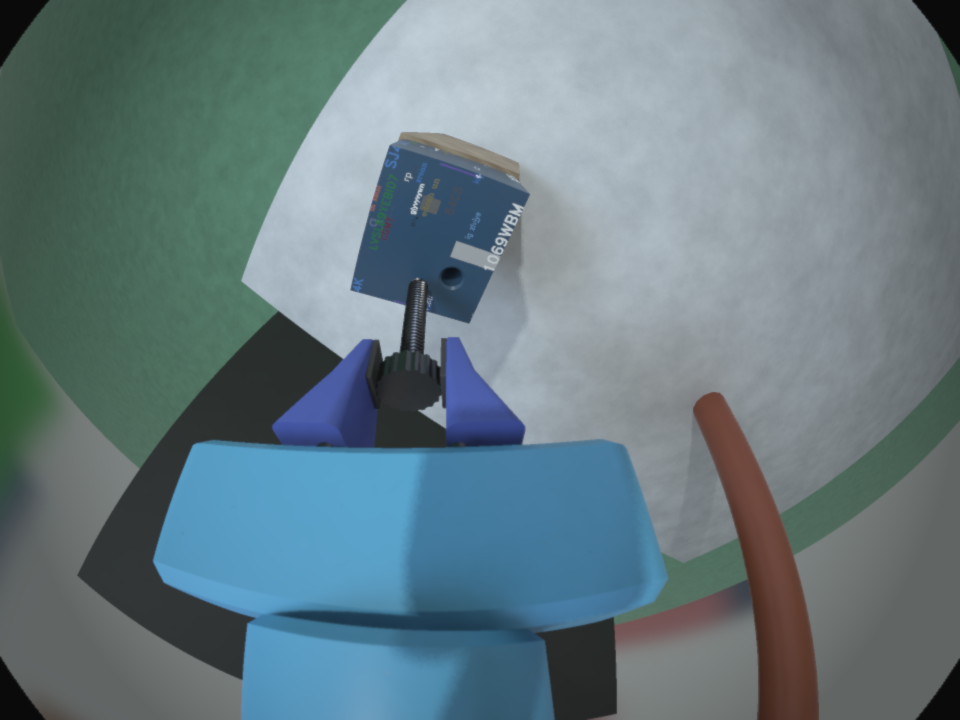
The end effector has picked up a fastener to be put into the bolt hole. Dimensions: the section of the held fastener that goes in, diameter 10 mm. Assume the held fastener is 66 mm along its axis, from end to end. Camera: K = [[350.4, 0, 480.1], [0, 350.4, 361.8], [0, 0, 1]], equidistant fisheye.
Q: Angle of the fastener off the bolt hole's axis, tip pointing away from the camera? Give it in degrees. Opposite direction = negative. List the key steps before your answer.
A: Tip at (418, 286)
50 mm back along its center line: (411, 358)
If it were straight, that would be at (408, 347)
The difference has a component of 11.1 px further from the camera
At about 2.04 px/mm, that's 11.1 / 2.04 = 5.4 mm
Its rear end leans asin(5.4 / 50) = 6° that way, so its tip points nearer to the camera
Answer: -6

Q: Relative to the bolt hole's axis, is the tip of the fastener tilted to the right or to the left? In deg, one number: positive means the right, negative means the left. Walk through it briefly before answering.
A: Tip at (418, 286)
50 mm back along its center line: (411, 358)
If it were straight, that would be at (408, 347)
The difference has a component of 3.0 px to the right
At about 2.6 px/mm, that's 3.0 / 2.6 = 1.2 mm
Its rear end leans asin(1.2 / 50) = 1° that way, so its tip points to the left
Answer: -1

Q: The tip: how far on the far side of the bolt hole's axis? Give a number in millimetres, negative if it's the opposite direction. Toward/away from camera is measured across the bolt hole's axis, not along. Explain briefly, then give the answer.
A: Tip at (418, 286), bolt hole at (451, 278)
Gap along the axis ≈ 6.4 mm
Pushed straight in, it lands at (419, 280)
Its miss has a component of 4.5 px further from the camera
Scale that way ≈ 1.75 px/mm
Offset = 4.5 / 1.75 = 2.6 mm
Answer: 2.6

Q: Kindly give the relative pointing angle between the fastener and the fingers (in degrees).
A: 3 degrees

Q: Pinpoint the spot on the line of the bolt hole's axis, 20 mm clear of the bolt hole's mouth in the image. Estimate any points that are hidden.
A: (451, 297)

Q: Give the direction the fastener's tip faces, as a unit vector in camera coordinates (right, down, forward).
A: [-0.08, -0.72, 0.69]

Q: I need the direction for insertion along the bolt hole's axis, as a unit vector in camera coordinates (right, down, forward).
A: [-0.07, -0.64, 0.76]
